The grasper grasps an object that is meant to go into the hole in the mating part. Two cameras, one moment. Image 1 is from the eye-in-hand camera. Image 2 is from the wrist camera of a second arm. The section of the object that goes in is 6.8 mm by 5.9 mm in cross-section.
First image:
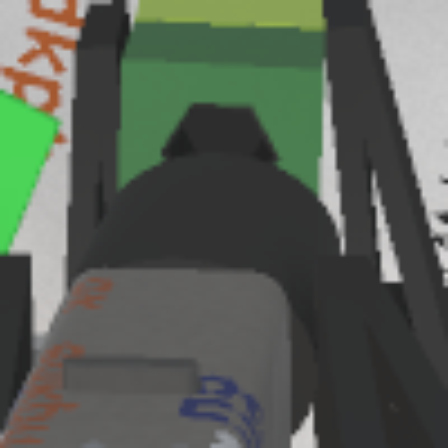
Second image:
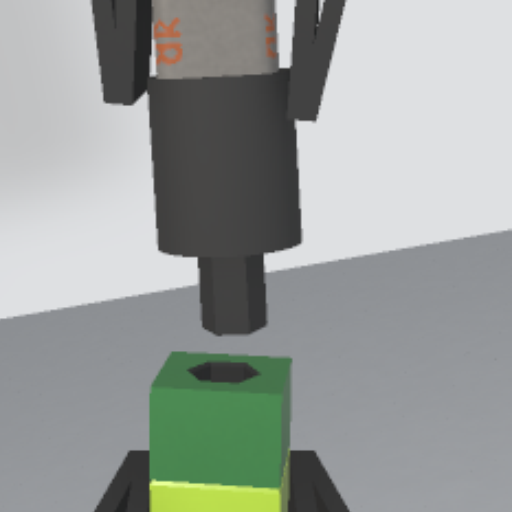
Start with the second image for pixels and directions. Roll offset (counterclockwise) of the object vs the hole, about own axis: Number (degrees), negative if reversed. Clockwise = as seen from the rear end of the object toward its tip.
3.4

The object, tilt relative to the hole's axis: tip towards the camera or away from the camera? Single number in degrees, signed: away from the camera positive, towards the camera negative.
-0.5

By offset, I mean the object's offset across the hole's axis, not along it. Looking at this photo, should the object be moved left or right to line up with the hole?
It should be moved left.

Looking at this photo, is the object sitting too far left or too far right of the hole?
It's sitting too far right.

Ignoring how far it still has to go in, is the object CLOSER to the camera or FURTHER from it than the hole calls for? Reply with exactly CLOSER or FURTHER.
CLOSER

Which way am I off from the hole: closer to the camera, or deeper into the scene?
Closer to the camera.

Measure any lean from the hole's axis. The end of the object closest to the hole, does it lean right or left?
It leans right.

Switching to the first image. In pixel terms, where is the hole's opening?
[219, 155]

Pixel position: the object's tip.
[235, 202]

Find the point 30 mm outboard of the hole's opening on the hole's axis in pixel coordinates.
[193, 334]

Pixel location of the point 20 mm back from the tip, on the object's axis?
[194, 322]

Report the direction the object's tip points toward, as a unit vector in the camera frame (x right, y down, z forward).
[0.14, -0.09, 0.99]

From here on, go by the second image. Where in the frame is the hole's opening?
[223, 371]

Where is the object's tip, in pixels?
[234, 327]

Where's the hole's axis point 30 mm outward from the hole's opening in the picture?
[227, 87]

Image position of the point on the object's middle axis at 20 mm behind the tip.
[223, 135]

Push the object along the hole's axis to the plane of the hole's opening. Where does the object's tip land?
[234, 376]

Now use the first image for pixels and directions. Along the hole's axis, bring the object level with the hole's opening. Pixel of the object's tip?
[238, 175]
